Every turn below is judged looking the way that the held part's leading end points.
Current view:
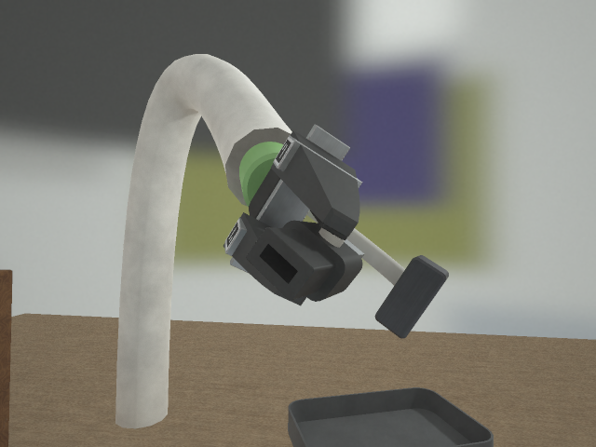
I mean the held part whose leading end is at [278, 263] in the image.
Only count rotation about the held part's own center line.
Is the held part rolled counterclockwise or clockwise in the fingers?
Counterclockwise
